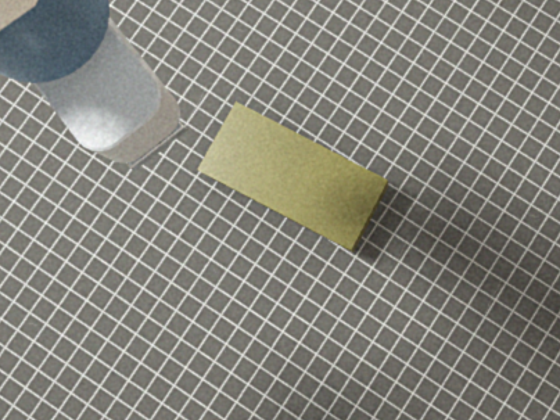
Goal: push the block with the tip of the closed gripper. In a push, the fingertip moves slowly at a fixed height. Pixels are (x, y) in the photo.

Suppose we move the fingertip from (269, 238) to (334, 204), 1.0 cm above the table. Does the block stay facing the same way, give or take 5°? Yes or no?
No
